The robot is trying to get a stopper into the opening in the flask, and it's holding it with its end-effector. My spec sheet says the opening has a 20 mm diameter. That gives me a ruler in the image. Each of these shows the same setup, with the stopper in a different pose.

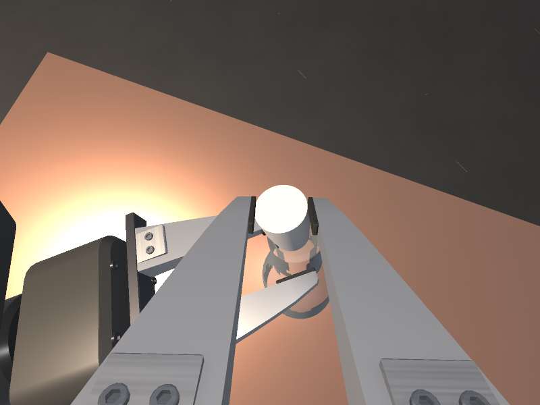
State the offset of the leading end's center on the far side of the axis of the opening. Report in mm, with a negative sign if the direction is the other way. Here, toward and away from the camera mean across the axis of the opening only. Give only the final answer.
-0.4

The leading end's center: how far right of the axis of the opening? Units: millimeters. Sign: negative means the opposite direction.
-1.7

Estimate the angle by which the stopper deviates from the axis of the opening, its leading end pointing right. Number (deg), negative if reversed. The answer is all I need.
7

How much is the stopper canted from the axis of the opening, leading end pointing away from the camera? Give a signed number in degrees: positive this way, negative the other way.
-1
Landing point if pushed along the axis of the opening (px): (291, 235)

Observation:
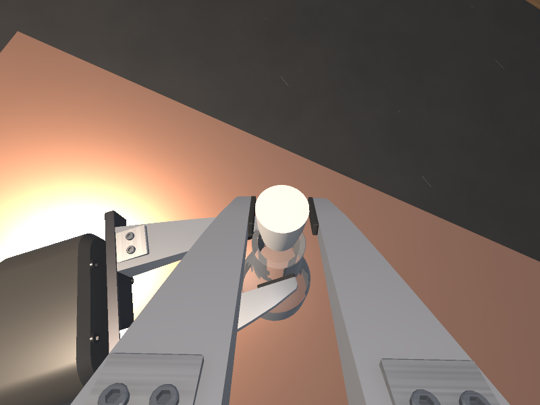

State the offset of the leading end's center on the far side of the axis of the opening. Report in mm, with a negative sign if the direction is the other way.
0.0

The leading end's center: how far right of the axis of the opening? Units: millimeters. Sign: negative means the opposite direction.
0.0

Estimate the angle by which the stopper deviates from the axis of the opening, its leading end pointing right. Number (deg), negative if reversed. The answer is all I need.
0

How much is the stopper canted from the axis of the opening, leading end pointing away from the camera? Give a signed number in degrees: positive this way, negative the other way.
0
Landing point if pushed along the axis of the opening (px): (278, 242)

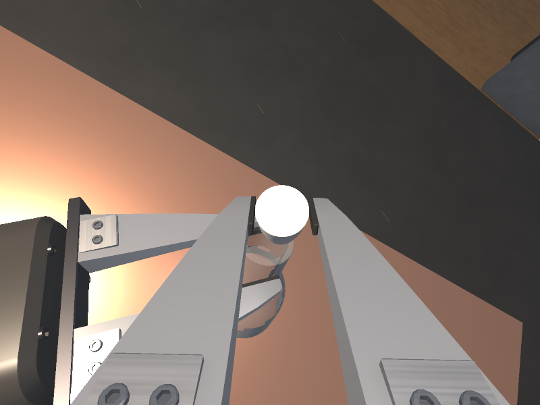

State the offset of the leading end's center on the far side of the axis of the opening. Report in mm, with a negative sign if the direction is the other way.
5.5

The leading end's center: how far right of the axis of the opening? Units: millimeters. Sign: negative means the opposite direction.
3.6

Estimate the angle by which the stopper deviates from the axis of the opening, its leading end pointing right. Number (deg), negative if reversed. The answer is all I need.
5

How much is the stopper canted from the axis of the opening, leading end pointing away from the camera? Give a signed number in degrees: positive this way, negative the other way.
20
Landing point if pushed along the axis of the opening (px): (278, 232)
